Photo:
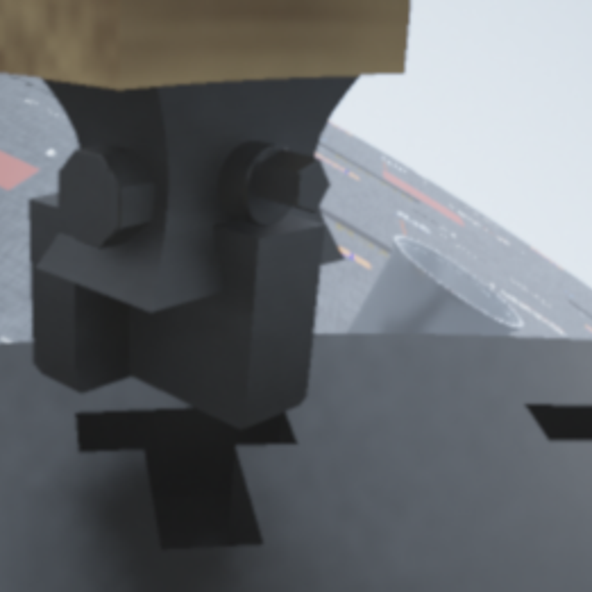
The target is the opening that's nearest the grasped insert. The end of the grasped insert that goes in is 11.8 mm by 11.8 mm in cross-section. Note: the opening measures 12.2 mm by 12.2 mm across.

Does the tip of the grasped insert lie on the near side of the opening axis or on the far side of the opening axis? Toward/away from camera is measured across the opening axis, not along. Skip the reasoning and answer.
Far side
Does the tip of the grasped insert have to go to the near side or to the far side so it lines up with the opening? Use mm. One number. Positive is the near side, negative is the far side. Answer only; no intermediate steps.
+3
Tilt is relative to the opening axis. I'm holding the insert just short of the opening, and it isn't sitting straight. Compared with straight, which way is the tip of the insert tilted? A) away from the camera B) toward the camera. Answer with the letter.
B
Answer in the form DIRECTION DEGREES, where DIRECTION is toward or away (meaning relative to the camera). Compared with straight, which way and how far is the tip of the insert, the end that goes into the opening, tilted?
toward 7
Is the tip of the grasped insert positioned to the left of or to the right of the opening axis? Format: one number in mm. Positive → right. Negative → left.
-1
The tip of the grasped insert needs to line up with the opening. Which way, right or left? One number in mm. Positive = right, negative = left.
+1
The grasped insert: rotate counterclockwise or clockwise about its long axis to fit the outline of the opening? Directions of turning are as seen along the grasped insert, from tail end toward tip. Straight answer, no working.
Clockwise
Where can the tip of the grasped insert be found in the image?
(191, 379)
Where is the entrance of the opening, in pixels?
(195, 471)
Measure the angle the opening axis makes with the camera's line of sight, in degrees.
53°
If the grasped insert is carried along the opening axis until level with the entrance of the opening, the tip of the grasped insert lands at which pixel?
(187, 442)
